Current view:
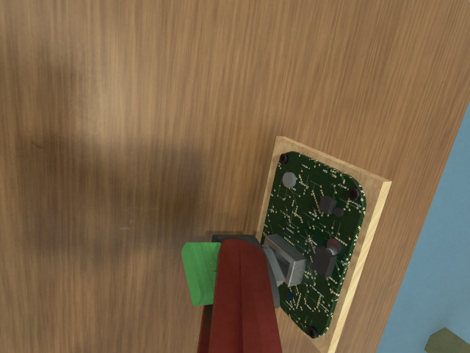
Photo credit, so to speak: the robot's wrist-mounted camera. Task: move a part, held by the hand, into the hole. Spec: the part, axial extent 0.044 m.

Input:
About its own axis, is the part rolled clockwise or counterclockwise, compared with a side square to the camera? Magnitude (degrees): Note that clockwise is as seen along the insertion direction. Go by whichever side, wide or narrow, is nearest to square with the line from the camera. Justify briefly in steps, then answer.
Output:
Across its tip, its midline runs from (268, 253) to (281, 283)
Square to the camera, that would run from (273, 250) to (276, 285)
So it's rolled about 29° counterclockwise
Final answer: 29° counterclockwise

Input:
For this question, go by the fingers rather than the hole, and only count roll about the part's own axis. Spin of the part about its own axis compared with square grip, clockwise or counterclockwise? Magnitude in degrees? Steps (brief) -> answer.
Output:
Across its tip, its midline runs from (268, 253) to (281, 283)
Square in the fingers, that would run from (266, 258) to (284, 279)
So it's rolled about 22° clockwise
Final answer: 22° clockwise

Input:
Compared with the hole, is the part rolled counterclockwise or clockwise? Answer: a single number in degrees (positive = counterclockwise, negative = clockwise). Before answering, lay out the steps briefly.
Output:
Across its tip, its midline runs from (268, 253) to (281, 283)
Matched to the hole, that would run from (265, 258) to (284, 278)
So it's rolled about 25° clockwise
Final answer: -25

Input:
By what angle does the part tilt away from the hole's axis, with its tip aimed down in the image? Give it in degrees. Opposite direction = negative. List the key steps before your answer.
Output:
Tip at (274, 268)
30 mm back along its center line: (220, 271)
If it were straight, that would be at (220, 280)
The difference has a component of 9.3 px up in the image
At about 2.39 px/mm, that's 9.3 / 2.39 = 3.9 mm
Its rear end leans asin(3.9 / 30) = 7° that way, so its tip points down in the image
Final answer: 7

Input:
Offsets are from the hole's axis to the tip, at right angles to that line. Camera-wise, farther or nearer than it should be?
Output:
Nearer

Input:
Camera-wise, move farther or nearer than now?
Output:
Farther
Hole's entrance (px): (276, 260)
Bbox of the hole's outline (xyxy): [263, 242, 290, 278]
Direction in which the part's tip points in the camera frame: [0.85, 0.10, 0.51]
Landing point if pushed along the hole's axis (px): (280, 266)
